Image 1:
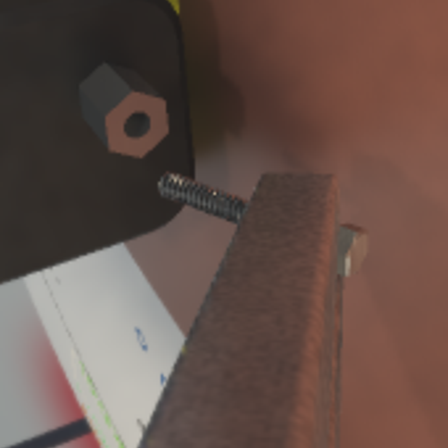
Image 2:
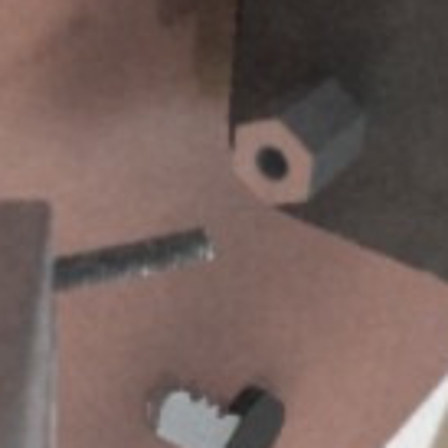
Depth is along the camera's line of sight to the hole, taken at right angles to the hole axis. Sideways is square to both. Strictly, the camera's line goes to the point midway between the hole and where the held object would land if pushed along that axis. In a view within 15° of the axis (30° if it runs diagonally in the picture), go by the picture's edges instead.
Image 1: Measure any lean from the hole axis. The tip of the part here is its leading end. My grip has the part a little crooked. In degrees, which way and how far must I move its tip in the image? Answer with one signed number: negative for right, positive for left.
-22°
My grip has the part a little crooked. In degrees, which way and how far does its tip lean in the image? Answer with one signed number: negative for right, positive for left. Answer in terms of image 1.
22°
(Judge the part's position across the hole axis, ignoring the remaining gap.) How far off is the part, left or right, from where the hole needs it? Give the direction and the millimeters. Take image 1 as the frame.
2.2 mm left
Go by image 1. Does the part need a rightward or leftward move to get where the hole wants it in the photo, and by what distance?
Rightward, 2.2 mm
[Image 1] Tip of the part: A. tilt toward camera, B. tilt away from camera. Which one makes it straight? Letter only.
B
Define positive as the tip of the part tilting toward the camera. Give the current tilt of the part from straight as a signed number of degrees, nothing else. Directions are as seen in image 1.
17
